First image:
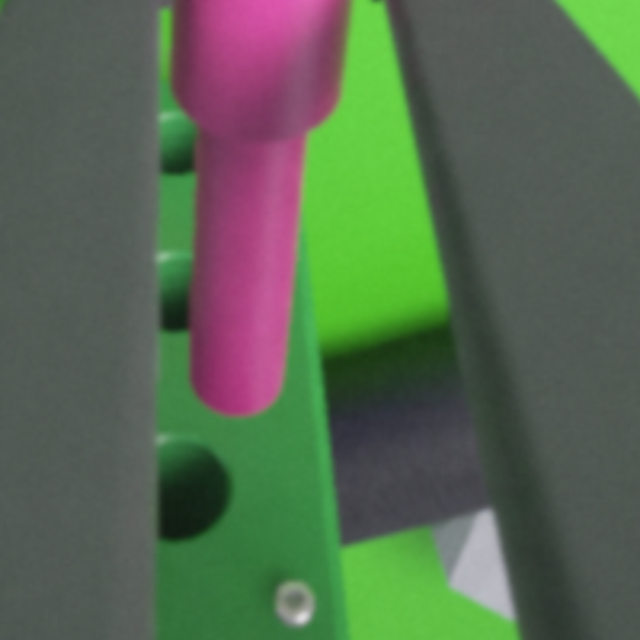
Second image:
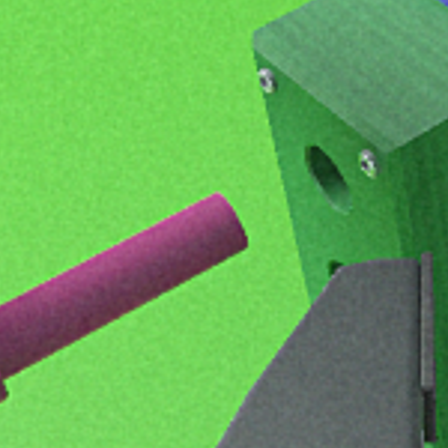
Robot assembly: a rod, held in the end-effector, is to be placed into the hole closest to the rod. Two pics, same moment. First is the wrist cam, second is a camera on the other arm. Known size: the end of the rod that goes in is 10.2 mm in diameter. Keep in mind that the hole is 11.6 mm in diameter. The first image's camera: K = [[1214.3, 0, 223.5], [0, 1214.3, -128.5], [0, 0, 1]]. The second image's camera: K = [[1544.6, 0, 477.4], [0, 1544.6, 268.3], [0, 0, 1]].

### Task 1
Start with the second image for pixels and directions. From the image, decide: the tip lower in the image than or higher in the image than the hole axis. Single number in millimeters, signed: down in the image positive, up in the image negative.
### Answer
-2.0
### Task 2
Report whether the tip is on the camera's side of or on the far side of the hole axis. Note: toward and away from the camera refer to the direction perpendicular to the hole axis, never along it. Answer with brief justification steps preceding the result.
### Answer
The second image: tip at (231,220), hole at (327,179)
The first image: tip at (235,372), hole at (177,486)
Let g be the gap along the axis, d the offset away from the second image's camera, and s the offset downward in the second image
s ≈ -2.0 mm
In the second image it looks 16.3 mm out along the axis: 0.94 g + 0.35 d = 16.3
In the first image it looks 7.0 mm across the axis (right is positive): 0.75 d - 0.66 s = 7.0
Solving: g = 14.5 mm, d = 7.6 mm
Answer: far side
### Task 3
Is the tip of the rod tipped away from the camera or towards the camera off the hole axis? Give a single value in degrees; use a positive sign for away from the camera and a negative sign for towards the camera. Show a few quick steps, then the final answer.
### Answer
If it were straight, the rod would be seen about 73° from end-on
It's seen about 75° from end-on
Its back end leans 75 - 73 = 2° away from the camera, so its tip points towards the camera
Answer: -2
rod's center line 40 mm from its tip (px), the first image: (254,99)
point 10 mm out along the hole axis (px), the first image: (173,434)
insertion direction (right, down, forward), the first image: [0.01, 0.83, 0.55]
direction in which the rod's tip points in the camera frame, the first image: [-0.04, 0.83, 0.55]
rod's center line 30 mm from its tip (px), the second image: (58,313)
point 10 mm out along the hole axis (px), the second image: (274,210)
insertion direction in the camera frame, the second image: [0.77, -0.50, 0.40]
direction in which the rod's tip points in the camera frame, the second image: [0.80, -0.47, 0.37]
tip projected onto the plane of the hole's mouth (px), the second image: (306,177)
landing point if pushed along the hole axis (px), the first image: (236,449)
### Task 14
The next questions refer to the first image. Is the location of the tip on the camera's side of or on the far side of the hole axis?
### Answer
far side
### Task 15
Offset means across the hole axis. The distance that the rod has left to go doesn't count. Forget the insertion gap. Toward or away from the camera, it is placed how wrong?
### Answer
Too far away from the camera
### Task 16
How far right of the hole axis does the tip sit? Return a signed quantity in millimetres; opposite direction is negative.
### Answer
6.9
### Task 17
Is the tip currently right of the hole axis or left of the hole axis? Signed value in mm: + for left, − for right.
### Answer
-6.9
